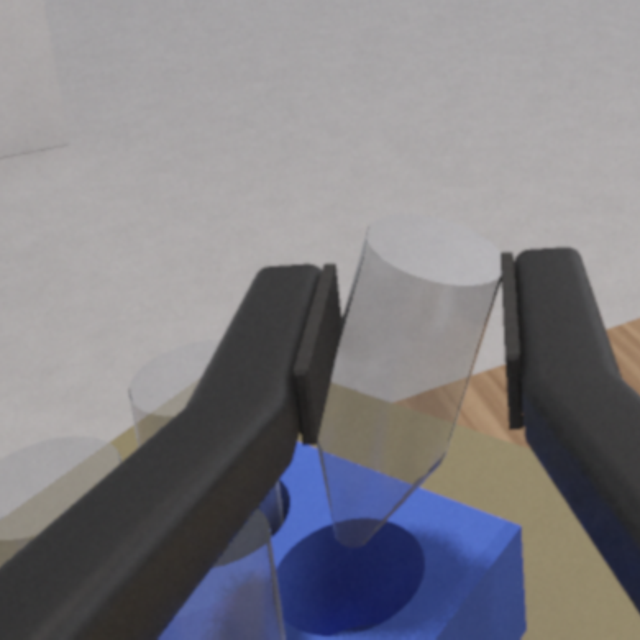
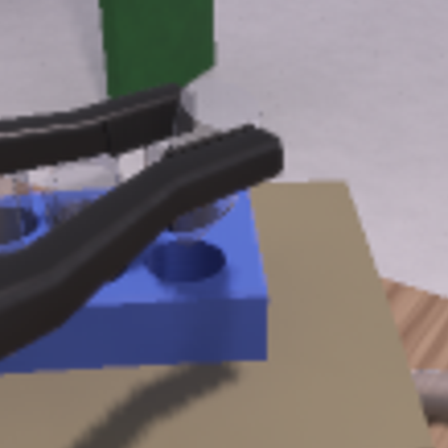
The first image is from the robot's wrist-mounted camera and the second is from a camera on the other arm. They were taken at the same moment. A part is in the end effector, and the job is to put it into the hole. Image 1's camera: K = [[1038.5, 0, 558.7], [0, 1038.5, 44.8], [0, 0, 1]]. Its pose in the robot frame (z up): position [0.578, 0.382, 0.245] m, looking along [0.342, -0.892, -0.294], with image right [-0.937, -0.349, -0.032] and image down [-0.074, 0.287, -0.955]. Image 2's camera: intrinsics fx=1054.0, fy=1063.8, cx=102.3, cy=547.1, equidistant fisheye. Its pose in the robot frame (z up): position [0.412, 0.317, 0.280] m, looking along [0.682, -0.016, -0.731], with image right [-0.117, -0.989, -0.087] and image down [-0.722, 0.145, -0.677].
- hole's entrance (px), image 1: [349, 573]
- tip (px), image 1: [351, 535]
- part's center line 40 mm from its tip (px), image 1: [424, 290]
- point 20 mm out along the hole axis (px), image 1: [336, 458]
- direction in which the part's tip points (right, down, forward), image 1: [-0.29, 0.93, 0.22]
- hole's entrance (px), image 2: [185, 260]
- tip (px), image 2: [185, 240]
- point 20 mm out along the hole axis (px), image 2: [182, 195]
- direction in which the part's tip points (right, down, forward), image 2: [-0.12, 0.46, 0.88]
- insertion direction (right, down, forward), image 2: [0.09, 0.68, 0.73]
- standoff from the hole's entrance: 6.9 mm
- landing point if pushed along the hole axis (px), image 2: [186, 262]
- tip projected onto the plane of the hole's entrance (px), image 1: [355, 573]
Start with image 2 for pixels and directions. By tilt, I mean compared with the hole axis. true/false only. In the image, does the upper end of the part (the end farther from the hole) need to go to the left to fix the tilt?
true
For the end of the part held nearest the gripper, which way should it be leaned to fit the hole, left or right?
left
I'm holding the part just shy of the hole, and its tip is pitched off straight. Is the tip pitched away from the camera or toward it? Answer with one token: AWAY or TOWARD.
AWAY
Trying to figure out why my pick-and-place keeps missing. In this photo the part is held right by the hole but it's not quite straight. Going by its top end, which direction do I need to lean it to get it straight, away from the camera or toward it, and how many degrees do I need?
Away from the camera, 15°
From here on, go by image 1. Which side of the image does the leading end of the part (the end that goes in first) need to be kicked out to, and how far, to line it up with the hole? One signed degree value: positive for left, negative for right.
-19°
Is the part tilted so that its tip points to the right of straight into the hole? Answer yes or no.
no
